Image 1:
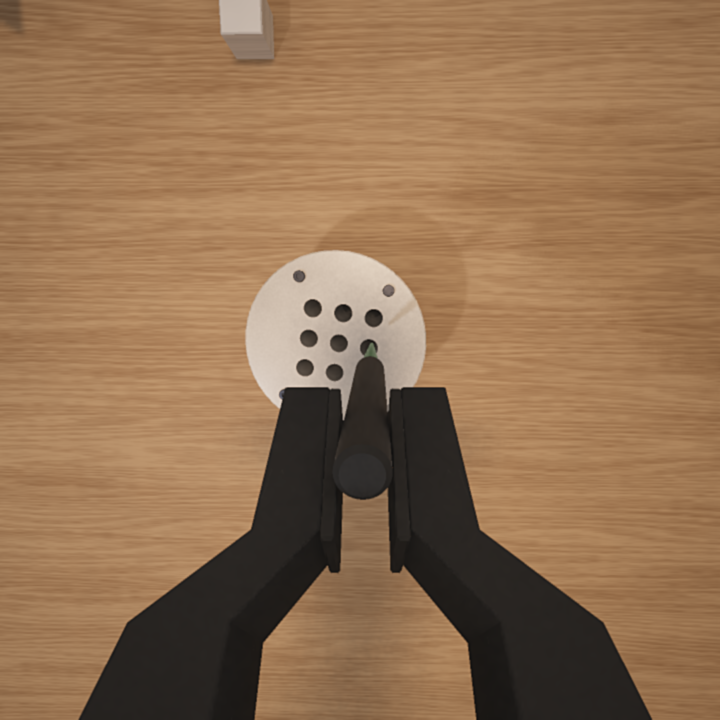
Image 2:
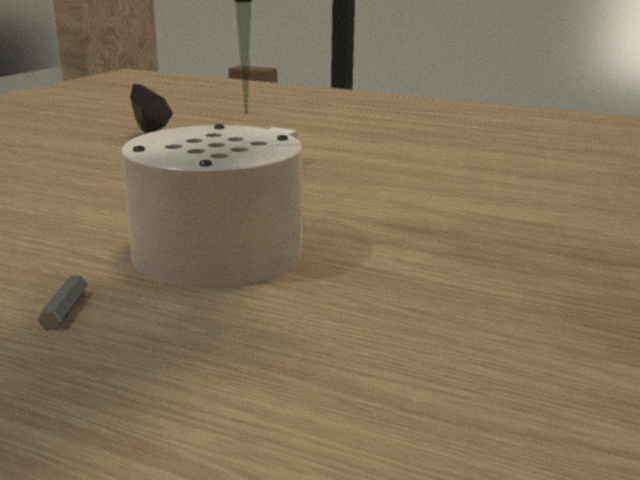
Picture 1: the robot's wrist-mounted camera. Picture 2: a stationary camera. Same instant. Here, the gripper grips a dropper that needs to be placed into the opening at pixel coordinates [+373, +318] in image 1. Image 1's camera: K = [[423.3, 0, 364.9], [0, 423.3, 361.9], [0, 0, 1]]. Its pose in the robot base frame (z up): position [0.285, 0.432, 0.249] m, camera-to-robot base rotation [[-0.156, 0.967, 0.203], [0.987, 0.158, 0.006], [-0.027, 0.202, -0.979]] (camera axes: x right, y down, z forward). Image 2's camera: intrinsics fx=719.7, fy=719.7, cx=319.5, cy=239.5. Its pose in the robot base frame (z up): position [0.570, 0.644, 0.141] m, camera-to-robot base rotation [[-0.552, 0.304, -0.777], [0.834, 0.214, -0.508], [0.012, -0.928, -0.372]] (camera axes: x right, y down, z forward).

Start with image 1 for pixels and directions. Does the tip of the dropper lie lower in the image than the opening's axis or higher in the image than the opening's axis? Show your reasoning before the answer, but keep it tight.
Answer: Leading end at (371, 344), opening at (373, 318)
Gap along the axis ≈ 16.2 mm
Pushed straight in, it lands at (372, 338)
Its miss has a component of 20.8 px toward the bottom of the picture
Scale that way ≈ 2.17 px/mm
Offset = 20.8 / 2.17 = 9.6 mm
Answer: lower
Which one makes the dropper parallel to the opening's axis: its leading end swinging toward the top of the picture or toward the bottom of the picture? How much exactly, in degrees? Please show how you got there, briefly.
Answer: Leading end at (371, 344)
50 mm back along its center line: (369, 370)
If it were straight, that would be at (369, 370)
The difference has a component of 0.1 px toward the bottom of the picture
At about 3.16 px/mm, that's 0.1 / 3.16 = 0.0 mm
Its tail end leans asin(0.0 / 50) = 0° that way
Answer: 0°
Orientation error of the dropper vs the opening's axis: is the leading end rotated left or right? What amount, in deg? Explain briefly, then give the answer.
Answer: Leading end at (371, 344)
50 mm back along its center line: (369, 370)
If it were straight, that would be at (369, 370)
The difference has a component of 0.1 px right
At about 3.24 px/mm, that's 0.1 / 3.24 = 0.0 mm
Its tail end leans asin(0.0 / 50) = 0° that way
Answer: 0°
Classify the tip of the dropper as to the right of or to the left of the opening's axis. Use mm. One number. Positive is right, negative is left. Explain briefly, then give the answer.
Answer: Leading end at (371, 344), opening at (373, 318)
Gap along the axis ≈ 16.2 mm
Pushed straight in, it lands at (372, 338)
Its miss has a component of 1.5 px left
Scale that way ≈ 2.18 px/mm
Offset = 1.5 / 2.18 = 0.7 mm
Answer: -0.7
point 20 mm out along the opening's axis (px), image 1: (373, 322)
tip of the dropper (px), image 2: (246, 113)
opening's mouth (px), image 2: (258, 143)
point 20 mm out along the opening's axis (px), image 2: (257, 101)
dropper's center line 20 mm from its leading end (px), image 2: (245, 69)
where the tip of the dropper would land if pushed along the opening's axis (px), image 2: (247, 147)
